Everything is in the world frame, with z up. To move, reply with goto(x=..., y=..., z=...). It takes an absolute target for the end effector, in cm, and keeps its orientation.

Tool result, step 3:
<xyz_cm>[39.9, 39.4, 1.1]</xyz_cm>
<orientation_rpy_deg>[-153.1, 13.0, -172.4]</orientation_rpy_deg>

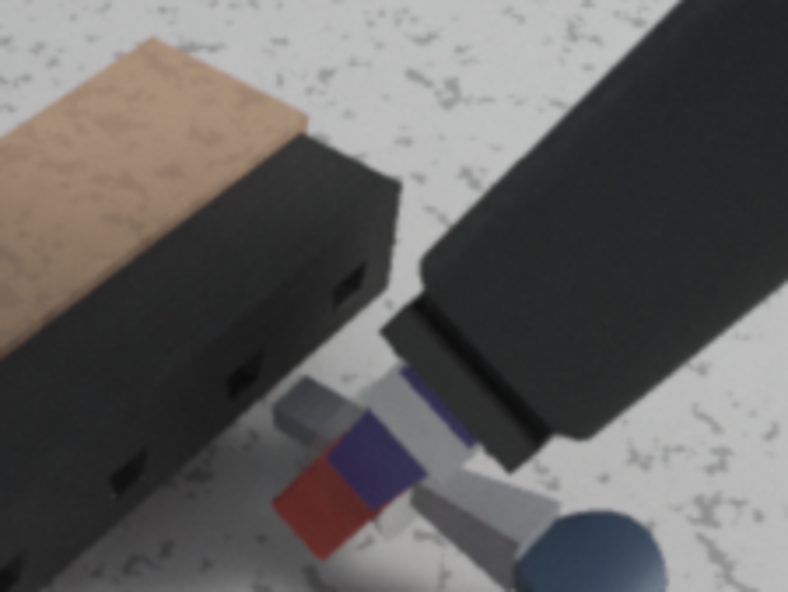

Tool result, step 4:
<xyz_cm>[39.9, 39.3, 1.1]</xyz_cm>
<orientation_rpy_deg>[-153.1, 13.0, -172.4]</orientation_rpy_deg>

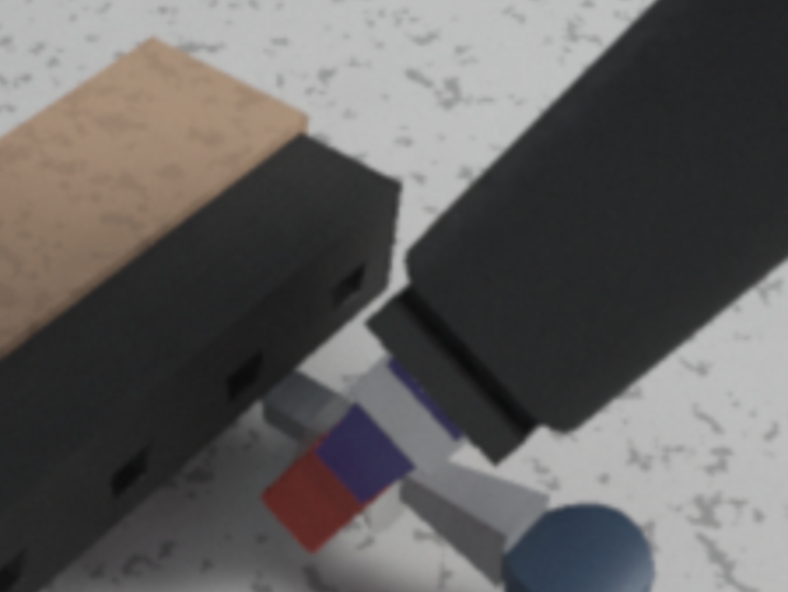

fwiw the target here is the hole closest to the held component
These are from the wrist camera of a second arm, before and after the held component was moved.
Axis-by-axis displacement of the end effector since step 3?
[0.0, -0.1, 0.0]
